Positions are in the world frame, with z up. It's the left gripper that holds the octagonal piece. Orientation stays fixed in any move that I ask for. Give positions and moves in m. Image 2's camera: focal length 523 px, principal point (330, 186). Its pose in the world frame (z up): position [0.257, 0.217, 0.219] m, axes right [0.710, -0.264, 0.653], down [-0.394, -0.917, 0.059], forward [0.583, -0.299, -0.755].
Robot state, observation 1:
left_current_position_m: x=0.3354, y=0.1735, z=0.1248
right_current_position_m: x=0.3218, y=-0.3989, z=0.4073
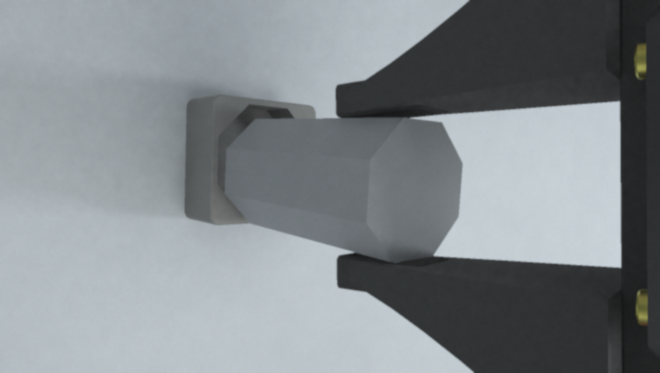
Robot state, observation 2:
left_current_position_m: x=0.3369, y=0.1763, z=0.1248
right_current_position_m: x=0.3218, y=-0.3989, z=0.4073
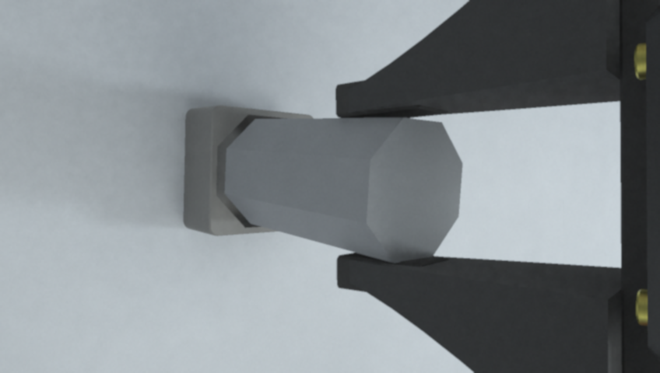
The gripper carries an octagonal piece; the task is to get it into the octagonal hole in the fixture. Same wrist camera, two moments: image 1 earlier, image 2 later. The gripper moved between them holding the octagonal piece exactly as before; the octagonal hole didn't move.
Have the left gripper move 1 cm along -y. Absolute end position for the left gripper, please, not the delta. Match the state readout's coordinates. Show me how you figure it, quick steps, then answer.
Now at x=0.3369, y=0.1763, z=0.1248
Move by x=0.0000, y=-0.0100, z=0.0000
x: 0.3369 + 0.0000 = 0.3369
y: 0.1763 - 0.0100 = 0.1663
z: 0.1248 + 0.0000 = 0.1248
Answer: x=0.3369, y=0.1663, z=0.1248
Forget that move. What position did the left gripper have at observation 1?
x=0.3354, y=0.1735, z=0.1248
